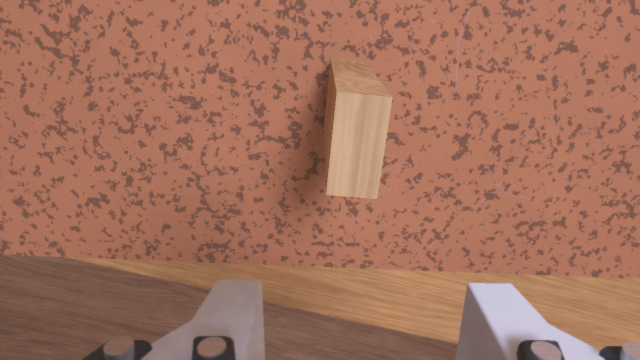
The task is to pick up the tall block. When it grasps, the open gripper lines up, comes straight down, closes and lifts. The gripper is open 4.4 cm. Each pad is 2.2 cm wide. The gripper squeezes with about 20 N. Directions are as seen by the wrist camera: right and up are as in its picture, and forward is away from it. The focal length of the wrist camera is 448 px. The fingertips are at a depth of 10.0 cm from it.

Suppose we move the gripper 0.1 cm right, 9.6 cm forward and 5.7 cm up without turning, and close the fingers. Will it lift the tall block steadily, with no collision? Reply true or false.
true

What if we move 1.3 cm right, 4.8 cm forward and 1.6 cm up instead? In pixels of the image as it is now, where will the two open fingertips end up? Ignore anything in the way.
[321, 226] and [454, 227]

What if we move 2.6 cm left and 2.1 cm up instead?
[146, 228] and [344, 231]

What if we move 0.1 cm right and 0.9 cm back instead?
[263, 335] and [480, 338]

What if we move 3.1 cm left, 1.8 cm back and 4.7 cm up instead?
[80, 97] and [321, 100]

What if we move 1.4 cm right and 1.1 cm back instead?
[324, 339] and [546, 341]

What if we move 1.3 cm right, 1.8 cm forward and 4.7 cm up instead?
[321, 121] and [488, 123]

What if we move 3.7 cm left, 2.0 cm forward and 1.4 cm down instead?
[136, 351] and [300, 353]
